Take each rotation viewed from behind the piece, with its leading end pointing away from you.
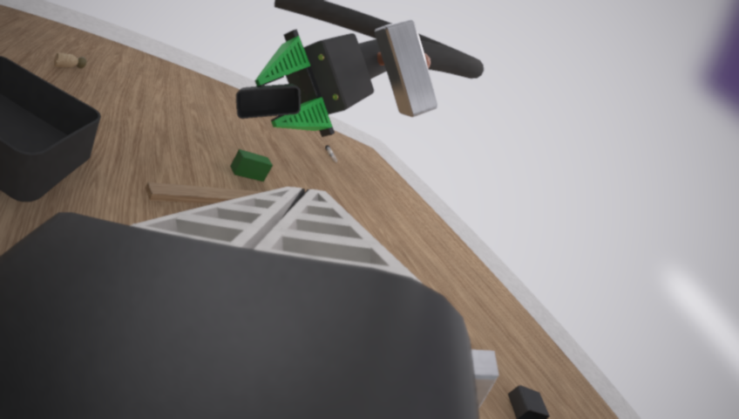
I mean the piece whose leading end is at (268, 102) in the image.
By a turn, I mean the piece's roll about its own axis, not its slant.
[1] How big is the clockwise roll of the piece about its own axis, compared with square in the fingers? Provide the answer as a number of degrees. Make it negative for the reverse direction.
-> -19
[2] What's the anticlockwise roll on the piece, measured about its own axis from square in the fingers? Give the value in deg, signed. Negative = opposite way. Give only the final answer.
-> 19
